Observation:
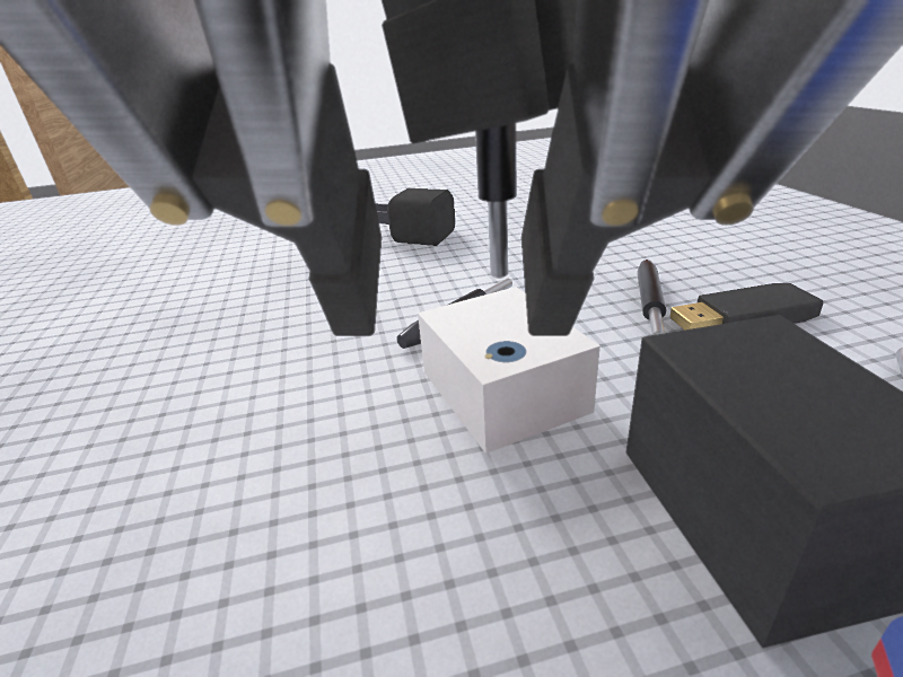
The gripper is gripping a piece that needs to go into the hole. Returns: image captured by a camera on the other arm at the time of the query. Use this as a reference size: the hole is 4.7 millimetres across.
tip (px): (499, 275)
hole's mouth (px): (506, 351)
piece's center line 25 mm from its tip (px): (496, 160)
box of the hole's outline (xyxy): [497, 346, 515, 356]
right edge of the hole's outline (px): (515, 351)
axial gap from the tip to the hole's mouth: 24.5 mm
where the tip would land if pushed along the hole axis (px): (501, 367)
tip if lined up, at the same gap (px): (504, 263)
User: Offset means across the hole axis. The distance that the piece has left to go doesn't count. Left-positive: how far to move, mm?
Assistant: -1.3 mm
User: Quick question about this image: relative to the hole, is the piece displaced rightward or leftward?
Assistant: It's displaced leftward.
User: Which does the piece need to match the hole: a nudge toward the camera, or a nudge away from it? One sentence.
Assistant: It needs a nudge away from the camera.
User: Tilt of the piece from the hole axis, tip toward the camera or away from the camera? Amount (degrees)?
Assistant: away, 1.6°
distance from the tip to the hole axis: 7.3 mm
